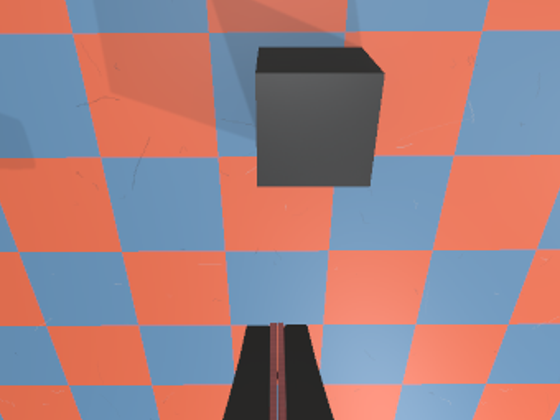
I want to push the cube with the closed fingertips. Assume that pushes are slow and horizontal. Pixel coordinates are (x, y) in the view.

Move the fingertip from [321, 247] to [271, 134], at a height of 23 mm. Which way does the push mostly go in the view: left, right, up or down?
up

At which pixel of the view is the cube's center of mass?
[311, 113]

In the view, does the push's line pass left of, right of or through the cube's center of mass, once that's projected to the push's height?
Left of it

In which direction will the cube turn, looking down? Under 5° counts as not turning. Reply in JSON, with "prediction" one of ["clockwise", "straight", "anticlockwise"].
{"prediction": "clockwise"}
